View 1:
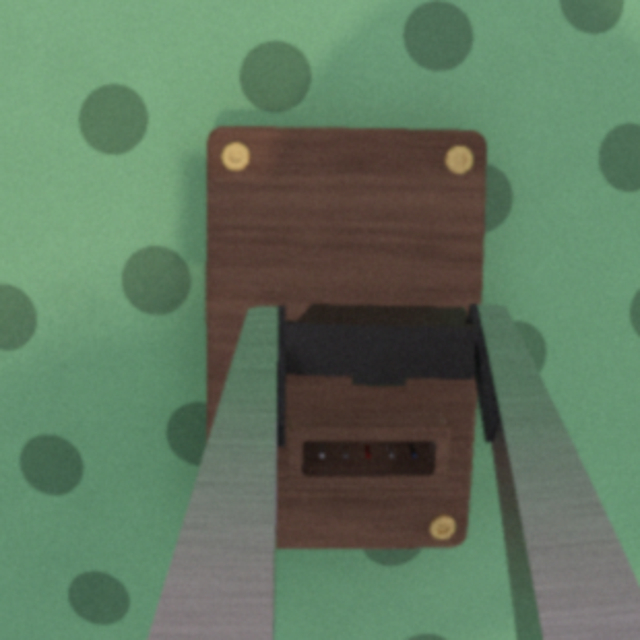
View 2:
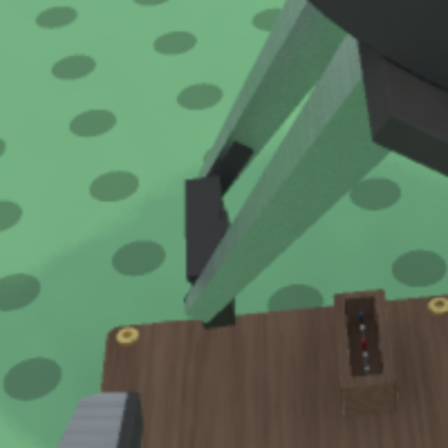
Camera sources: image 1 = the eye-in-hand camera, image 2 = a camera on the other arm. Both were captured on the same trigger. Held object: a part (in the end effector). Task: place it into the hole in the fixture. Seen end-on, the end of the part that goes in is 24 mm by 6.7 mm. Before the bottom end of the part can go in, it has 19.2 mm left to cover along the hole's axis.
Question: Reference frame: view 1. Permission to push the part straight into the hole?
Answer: No. Tilt the part's rear end 8 deg right and 5 deg farther from the camera, pivoting on its leading end. Move the part 0.009 m left and 0.027 m farther from the camera. Then guide it straight in.
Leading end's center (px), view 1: (387, 326)
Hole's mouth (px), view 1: (369, 458)
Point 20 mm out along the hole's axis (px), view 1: (379, 502)
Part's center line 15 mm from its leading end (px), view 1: (381, 346)
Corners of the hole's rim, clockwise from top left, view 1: (302, 440), (436, 440), (434, 475), (301, 476)
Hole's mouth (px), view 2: (363, 335)
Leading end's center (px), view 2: (218, 282)
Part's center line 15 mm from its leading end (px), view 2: (206, 235)
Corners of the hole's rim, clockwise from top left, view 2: (344, 298), (374, 295), (383, 374), (351, 377)
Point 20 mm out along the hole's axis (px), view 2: (357, 266)
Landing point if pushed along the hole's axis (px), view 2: (230, 347)
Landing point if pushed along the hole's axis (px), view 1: (376, 302)
